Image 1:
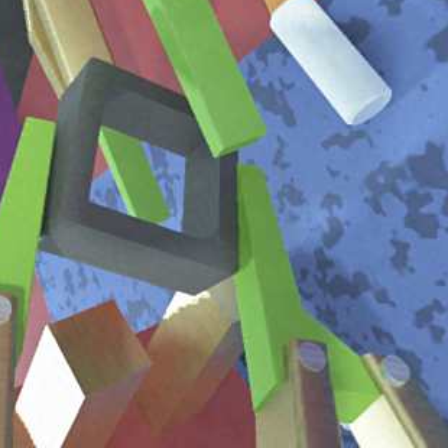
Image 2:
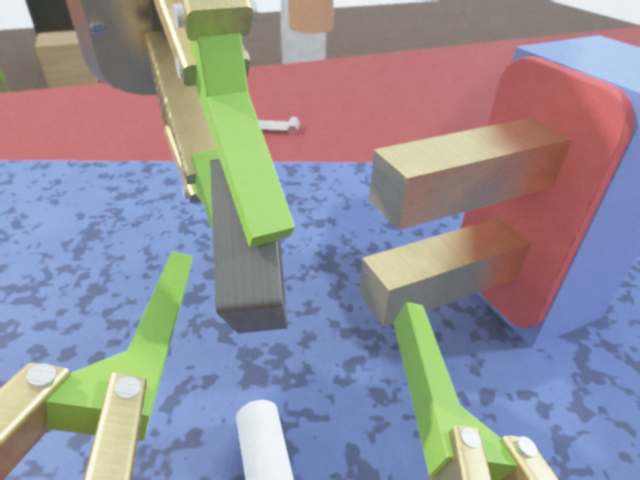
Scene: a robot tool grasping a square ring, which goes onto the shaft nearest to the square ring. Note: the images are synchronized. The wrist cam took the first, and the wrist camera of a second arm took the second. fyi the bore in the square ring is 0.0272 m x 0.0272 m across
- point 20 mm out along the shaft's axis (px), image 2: (327, 204)
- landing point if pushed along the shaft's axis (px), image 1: (82, 300)
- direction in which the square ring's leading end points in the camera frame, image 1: [-0.52, 0.52, 0.68]
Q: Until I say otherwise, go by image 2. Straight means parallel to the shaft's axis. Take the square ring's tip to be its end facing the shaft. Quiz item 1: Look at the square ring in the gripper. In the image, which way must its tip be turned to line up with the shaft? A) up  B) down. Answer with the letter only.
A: A
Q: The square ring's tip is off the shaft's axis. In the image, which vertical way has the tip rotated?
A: Down
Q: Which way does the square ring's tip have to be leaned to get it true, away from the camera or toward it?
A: Away
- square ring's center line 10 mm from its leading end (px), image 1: (151, 170)
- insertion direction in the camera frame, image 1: [-0.32, 0.76, 0.56]
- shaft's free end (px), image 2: (386, 189)
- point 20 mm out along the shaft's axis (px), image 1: (123, 294)
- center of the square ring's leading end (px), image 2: (279, 249)
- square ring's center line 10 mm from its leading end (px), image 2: (241, 252)
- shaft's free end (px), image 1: (99, 344)
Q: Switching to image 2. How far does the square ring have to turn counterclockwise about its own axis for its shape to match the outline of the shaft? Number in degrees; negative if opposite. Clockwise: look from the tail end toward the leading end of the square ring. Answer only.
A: 32
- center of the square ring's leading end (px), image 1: (127, 191)
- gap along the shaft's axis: 0.040 m
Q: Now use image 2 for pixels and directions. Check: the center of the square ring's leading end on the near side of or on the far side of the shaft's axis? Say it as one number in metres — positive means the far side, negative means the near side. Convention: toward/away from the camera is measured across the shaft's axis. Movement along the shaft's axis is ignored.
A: -0.008
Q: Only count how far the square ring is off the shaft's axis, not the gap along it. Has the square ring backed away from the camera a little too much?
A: No
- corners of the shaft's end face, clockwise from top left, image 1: (46, 325), (113, 298), (152, 363), (84, 397)
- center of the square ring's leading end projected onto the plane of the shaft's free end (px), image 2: (407, 214)
